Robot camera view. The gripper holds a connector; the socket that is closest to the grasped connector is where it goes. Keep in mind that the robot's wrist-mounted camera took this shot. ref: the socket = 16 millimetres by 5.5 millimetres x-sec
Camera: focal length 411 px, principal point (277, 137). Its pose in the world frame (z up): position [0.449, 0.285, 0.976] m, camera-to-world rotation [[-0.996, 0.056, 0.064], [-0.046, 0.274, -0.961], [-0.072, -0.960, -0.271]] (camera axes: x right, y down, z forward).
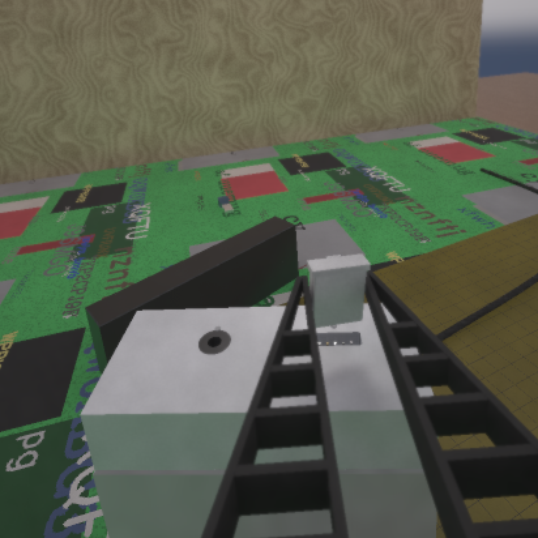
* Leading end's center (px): (335, 319)
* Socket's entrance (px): (335, 338)
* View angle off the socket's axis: 48°
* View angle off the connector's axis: 51°
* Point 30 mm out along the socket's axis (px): (331, 253)
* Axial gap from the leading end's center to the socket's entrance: 10.2 mm
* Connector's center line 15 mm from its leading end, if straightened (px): (333, 275)
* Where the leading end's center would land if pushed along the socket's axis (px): (336, 347)
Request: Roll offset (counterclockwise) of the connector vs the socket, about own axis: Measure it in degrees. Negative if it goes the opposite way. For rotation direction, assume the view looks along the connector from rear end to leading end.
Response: 16
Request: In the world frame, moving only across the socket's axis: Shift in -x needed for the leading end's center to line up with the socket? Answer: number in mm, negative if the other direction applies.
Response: 0.0
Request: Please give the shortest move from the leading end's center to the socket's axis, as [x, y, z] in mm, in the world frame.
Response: [0.0, -3.6, 0.0]
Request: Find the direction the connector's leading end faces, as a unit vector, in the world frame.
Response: [0.08, 0.00, -1.00]
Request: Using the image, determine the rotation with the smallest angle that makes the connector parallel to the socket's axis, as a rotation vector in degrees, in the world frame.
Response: [0, 5, 0]
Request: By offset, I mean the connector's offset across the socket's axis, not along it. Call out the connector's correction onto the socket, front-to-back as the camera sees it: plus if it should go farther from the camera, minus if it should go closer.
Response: +3.6 mm
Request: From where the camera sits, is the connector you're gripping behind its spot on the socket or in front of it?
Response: In front
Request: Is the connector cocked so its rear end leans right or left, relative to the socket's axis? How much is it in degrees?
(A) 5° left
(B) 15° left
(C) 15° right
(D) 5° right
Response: D
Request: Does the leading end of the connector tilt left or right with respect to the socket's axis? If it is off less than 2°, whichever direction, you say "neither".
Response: Left
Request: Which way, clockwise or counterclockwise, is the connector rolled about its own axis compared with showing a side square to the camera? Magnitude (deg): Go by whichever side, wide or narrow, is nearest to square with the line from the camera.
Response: Counterclockwise, 23°
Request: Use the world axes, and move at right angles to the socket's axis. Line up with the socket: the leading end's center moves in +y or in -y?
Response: -y
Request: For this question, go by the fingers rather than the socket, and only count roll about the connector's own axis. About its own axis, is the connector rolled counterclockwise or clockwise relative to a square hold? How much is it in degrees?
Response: Counterclockwise, 12°
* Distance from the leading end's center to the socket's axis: 3.6 mm
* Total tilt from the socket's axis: 5°
